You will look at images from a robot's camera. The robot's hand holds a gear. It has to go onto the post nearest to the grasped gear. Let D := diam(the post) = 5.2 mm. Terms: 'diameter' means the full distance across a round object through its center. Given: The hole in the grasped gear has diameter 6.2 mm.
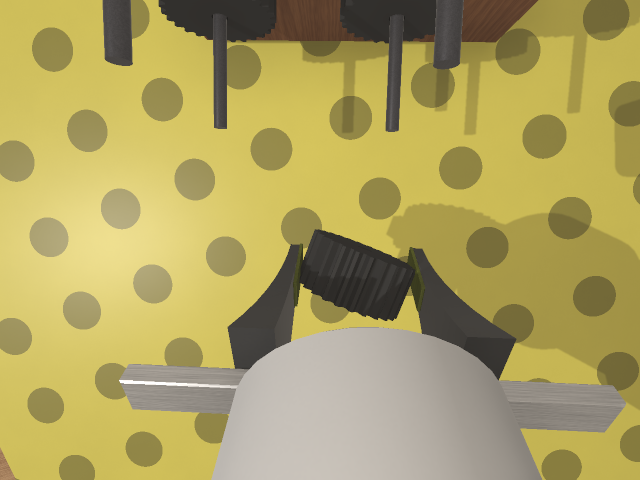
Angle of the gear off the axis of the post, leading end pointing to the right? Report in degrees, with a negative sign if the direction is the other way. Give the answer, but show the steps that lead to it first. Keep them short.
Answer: Leading end at (365, 248)
20 mm back along its center line: (346, 294)
If it were straight, that would be at (363, 297)
The difference has a component of 16.3 px to the left
At about 2.46 px/mm, that's 16.3 / 2.46 = 6.6 mm
Its back end leans asin(6.6 / 20) = 19° that way, so its leading end points to the right
=> 19
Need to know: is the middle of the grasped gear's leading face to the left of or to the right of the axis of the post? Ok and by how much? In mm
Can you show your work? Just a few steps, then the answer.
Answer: Leading end at (365, 248), post at (392, 130)
Gap along the axis ≈ 46.8 mm
Pushed straight on, it lands at (369, 129)
Its miss has a component of 22.6 px to the left
Scale that way ≈ 2.59 px/mm
Offset = 22.6 / 2.59 = 8.7 mm
=> left, 8.7 mm
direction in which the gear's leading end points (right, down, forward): [0.36, -0.93, -0.11]
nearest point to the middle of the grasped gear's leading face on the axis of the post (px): (386, 248)
